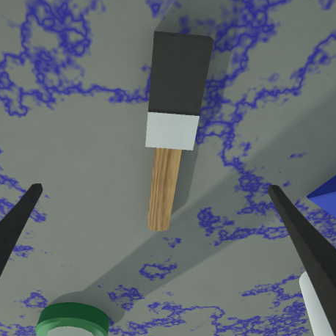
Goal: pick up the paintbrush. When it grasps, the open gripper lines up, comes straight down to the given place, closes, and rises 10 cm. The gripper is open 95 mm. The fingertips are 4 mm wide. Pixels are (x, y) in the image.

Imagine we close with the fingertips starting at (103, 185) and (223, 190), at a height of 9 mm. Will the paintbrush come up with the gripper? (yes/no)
yes
